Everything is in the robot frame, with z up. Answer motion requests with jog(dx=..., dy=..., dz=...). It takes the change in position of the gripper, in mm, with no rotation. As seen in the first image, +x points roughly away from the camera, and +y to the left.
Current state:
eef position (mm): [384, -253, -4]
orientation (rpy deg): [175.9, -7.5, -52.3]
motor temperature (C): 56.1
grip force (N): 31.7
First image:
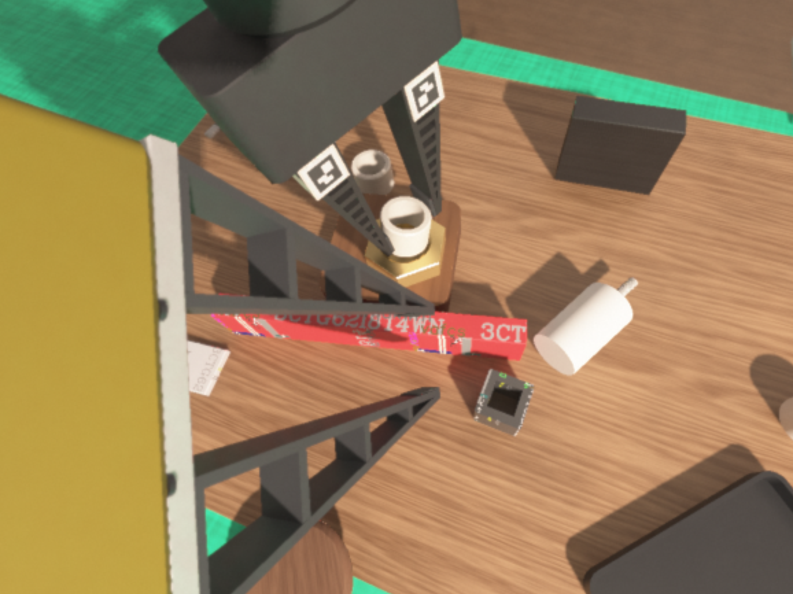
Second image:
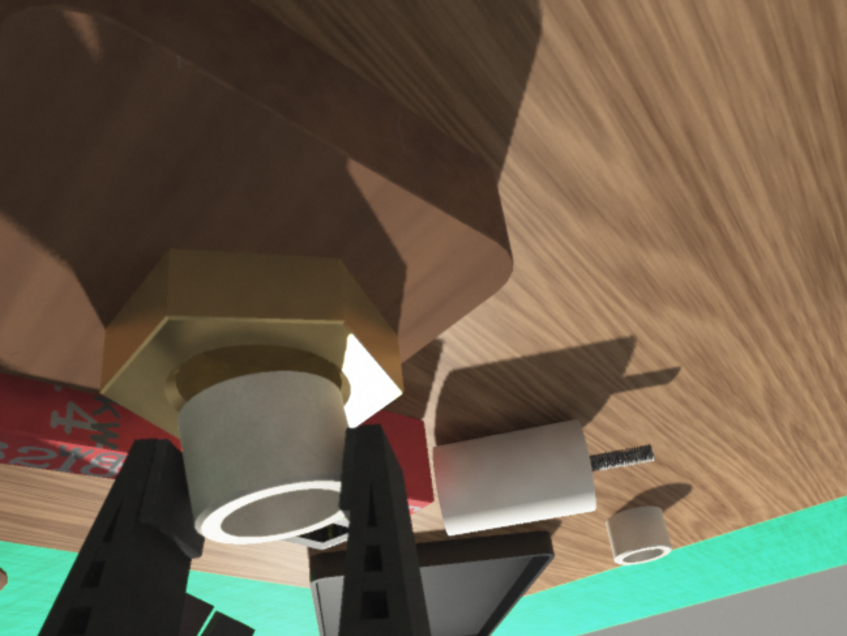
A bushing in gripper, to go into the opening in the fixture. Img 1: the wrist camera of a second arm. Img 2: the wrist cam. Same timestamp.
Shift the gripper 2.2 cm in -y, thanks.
jog(dx=0, dy=-22, dz=0)

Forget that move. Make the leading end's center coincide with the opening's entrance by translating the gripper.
jog(dx=0, dy=0, dz=-4)
